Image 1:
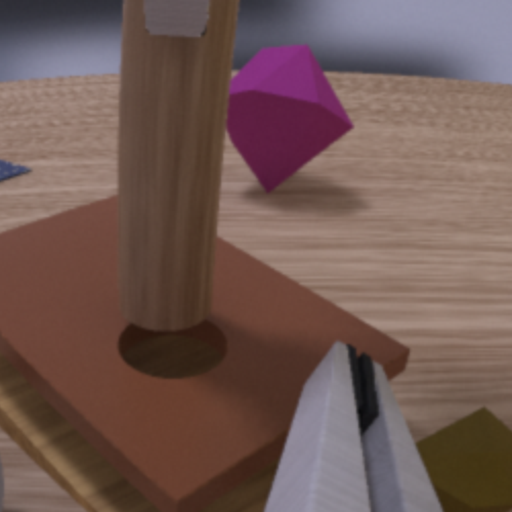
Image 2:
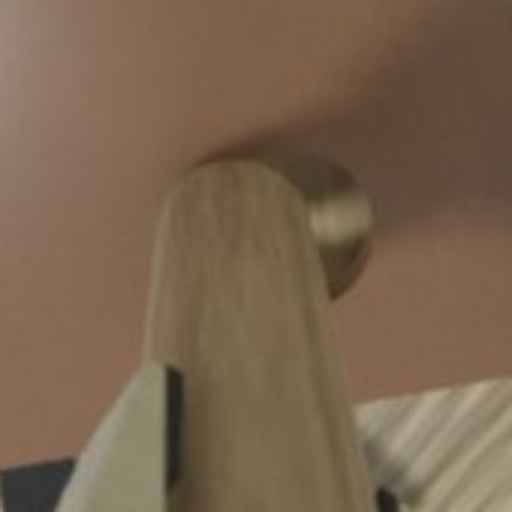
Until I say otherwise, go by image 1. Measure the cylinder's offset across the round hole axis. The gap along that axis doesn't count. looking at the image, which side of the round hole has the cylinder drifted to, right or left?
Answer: left
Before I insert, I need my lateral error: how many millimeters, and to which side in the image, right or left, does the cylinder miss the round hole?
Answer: 2.2 mm, left
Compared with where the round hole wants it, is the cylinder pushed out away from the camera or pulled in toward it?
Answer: Pushed out
